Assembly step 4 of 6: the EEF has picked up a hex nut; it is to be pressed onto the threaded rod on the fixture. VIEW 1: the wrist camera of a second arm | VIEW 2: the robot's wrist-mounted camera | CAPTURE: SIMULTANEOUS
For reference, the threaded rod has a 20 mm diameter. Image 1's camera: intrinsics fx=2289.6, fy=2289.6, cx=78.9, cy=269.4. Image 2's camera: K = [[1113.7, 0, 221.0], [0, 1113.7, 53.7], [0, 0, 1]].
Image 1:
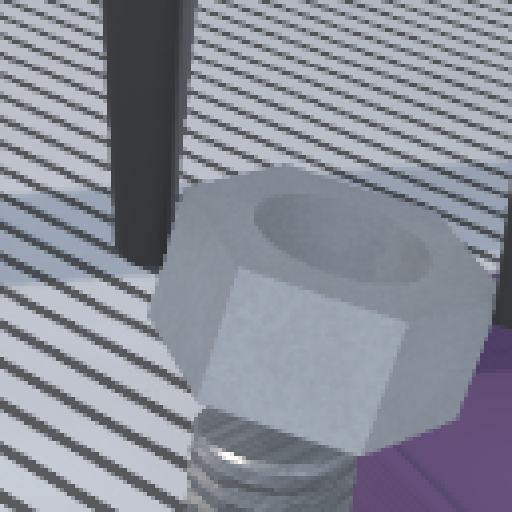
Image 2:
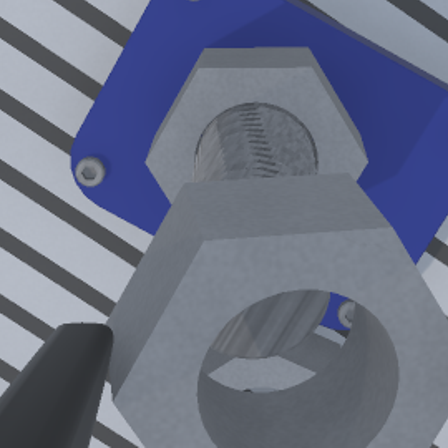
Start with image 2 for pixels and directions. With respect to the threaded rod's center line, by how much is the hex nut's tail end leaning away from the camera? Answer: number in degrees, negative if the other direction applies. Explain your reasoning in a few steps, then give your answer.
Leading end at [267, 310]
10 mm back along its center line: [285, 352]
If it were straight, that would be at [267, 351]
The difference has a component of 1.2 px away from the camera
At about 8.79 px/mm, that's 1.2 / 8.79 = 0.1 mm
Its tail end leans asin(0.1 / 10) = 1° that way, so its leading end points towards the camera
=> 1
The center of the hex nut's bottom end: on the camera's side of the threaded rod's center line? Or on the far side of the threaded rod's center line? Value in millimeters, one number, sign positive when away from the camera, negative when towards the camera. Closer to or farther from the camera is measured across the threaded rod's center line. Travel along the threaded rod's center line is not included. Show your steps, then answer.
Image 2: leading end at [267, 310], threaded rod at [251, 288]
Image 1: leading end at [299, 368], threaded rod at [276, 428]
Let g be the gap along the axis, d the offset away from image 2's camera, and s the offset to the right in image 2
s ≈ 1.9 mm
In image 2 it looks 2.4 mm out along the axis: 0.4 g + 0.92 d - 0.02 s = 2.4
In image 1 it looks 7.0 mm out along the axis: 0.9 g - 0.44 d - 0.06 s = 7.0
Solving: g = 7.6 mm, d = -0.6 mm
=> -0.6
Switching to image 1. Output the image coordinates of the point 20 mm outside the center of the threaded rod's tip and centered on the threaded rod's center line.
[292, 268]
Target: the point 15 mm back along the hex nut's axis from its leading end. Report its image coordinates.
[337, 253]
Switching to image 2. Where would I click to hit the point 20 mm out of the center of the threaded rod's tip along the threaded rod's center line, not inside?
[248, 367]
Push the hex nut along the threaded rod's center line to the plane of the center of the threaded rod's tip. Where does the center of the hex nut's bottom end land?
[267, 283]
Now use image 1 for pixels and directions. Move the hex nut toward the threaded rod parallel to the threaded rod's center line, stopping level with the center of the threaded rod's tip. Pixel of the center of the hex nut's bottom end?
[293, 428]
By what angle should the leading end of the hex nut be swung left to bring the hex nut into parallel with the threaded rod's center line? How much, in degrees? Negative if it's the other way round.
-11
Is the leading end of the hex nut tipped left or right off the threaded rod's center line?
Left
